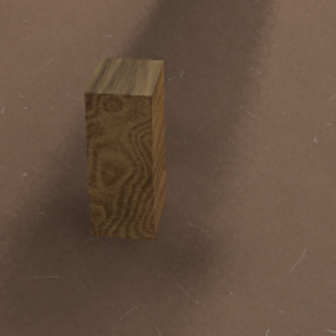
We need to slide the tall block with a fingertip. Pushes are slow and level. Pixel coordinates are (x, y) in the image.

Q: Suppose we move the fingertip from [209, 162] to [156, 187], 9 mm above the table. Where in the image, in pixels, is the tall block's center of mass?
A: [127, 148]

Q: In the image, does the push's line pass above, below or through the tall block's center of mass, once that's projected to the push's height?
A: Through it

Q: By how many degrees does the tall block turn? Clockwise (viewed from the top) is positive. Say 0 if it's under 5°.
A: 0
